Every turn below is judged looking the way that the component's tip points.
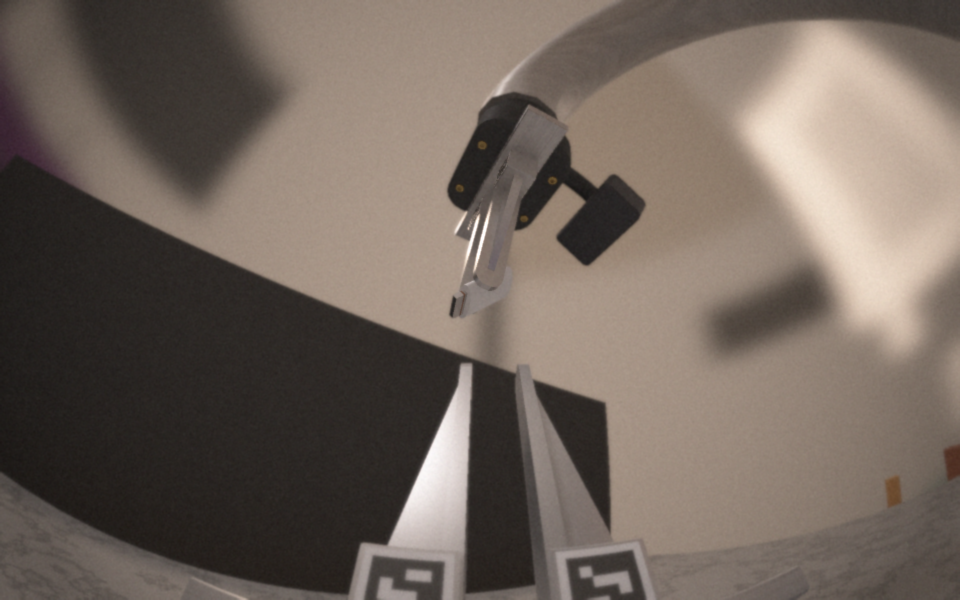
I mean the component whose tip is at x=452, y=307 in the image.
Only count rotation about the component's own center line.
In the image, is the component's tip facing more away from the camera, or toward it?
Toward
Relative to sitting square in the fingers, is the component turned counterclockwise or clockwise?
Clockwise
